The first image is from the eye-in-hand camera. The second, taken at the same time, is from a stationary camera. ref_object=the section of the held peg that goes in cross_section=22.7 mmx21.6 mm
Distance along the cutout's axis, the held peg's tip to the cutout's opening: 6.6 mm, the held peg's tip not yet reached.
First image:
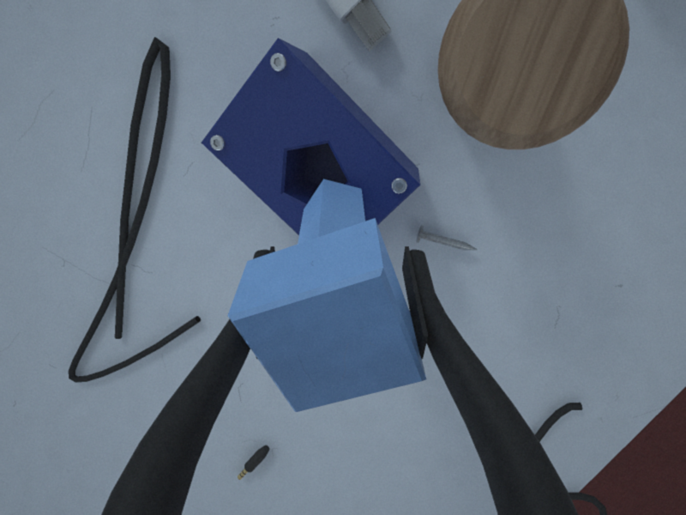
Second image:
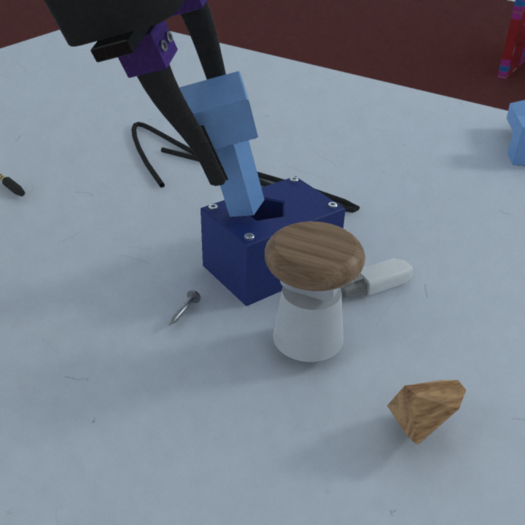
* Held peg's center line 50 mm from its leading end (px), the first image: (334, 289)
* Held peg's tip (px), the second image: (244, 205)

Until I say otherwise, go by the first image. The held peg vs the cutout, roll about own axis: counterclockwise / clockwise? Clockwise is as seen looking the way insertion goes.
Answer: Clockwise

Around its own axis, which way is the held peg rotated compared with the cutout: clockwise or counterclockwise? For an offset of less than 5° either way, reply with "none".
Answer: Clockwise
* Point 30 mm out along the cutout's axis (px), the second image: (265, 162)

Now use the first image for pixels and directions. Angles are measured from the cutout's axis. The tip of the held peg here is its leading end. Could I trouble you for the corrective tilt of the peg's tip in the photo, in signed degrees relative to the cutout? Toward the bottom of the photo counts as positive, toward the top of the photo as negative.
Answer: +11.4°

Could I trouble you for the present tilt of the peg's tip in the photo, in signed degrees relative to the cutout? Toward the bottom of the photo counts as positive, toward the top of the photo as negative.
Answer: -11.4°
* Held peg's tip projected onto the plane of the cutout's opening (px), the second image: (244, 214)
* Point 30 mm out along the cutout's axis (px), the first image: (290, 192)
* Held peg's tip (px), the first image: (335, 207)
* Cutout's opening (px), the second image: (264, 208)

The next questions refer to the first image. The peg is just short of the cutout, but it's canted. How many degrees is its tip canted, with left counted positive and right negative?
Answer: +9.2°

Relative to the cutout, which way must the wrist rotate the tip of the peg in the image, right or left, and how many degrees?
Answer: Right, 9.2 degrees

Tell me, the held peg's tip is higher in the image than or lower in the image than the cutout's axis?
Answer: Lower

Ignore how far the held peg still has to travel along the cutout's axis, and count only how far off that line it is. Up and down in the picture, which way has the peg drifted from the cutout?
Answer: Down
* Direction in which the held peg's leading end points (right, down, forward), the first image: [0.00, -0.54, 0.84]
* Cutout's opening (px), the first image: (312, 176)
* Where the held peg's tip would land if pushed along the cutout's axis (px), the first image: (338, 203)
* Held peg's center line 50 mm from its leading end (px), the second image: (223, 131)

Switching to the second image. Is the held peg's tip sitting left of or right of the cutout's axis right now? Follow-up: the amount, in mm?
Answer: Left, 11.7 mm

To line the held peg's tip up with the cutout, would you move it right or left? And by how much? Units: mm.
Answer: Right, 11.7 mm
